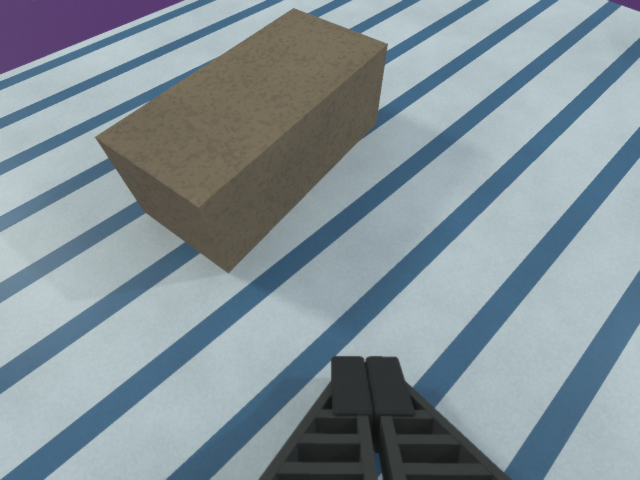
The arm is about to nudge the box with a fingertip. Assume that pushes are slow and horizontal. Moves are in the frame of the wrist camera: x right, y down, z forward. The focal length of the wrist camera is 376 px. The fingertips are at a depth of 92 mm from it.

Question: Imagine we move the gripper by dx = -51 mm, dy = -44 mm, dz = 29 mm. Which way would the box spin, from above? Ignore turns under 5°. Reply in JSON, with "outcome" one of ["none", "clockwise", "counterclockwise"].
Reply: {"outcome": "clockwise"}

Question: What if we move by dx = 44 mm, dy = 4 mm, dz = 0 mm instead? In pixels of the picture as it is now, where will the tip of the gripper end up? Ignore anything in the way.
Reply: (543, 392)
